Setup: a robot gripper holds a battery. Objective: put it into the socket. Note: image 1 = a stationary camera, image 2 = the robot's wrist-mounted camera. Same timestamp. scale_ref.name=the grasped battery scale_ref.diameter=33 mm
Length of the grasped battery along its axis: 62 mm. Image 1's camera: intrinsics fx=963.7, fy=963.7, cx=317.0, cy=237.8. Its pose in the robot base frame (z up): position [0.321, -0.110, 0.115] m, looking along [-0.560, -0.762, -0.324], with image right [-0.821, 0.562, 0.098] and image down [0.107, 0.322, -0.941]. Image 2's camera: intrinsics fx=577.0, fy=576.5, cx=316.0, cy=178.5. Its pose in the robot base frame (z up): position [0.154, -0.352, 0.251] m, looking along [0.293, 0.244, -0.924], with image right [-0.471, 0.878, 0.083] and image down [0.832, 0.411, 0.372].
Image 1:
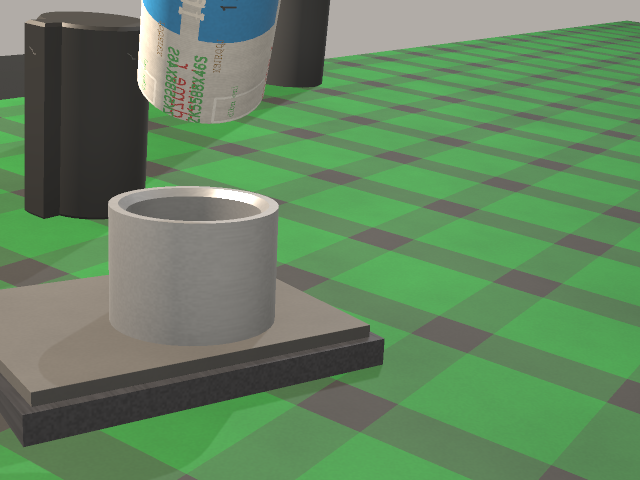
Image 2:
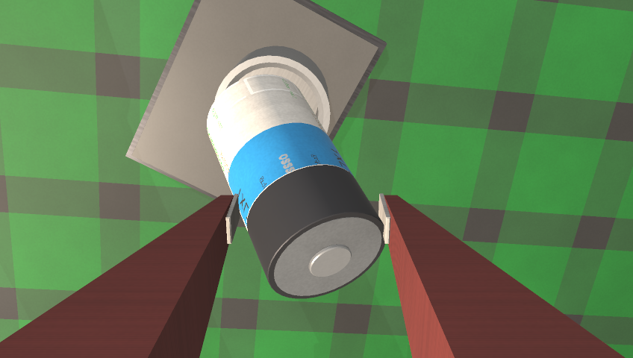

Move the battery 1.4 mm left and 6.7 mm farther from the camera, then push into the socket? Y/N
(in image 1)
No. That move goes the wrong way. Swing the battery's rear end 5 degrees left and 33 degrees farther from the camera, pivoting on its tip. Move the battery 1.4 mm left and 6.7 mm closer to the camera. Then push it straight in.
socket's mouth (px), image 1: (194, 203)
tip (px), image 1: (201, 82)
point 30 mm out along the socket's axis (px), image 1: (196, 87)
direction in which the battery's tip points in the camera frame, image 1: [-0.18, 0.66, 0.73]
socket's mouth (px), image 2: (271, 114)
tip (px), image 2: (256, 117)
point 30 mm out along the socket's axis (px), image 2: (265, 135)
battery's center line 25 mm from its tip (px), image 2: (282, 167)
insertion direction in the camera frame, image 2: [0.00, -0.33, 0.94]
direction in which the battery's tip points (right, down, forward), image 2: [-0.37, -0.66, 0.65]
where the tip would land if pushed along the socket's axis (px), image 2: (264, 98)
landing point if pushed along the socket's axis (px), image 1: (199, 197)
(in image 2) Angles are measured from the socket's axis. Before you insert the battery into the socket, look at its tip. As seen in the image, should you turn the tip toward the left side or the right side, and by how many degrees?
The right side, 22 degrees
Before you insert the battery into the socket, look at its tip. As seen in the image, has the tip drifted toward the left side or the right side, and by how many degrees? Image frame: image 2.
The left side, 22 degrees
